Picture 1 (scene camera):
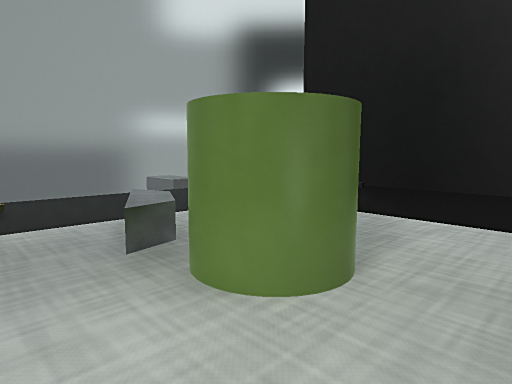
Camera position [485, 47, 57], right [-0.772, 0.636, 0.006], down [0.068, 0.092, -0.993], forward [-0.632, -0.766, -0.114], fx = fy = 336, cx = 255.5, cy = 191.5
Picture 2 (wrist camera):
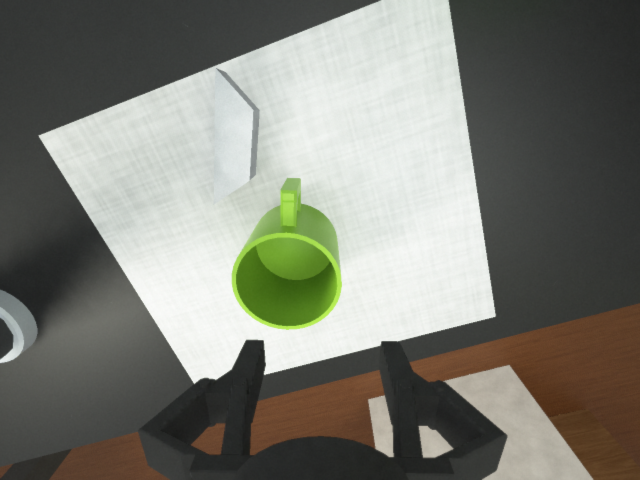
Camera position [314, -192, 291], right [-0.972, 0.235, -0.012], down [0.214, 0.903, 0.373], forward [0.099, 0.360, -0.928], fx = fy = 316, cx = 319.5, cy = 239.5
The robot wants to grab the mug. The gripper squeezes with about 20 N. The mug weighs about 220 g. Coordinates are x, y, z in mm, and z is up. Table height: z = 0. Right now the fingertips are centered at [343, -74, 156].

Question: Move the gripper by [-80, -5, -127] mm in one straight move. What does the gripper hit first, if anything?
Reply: The mug

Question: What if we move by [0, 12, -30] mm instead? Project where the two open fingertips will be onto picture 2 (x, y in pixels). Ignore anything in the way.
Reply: [278, 334] and [375, 335]

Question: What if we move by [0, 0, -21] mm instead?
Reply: [271, 328] and [374, 330]
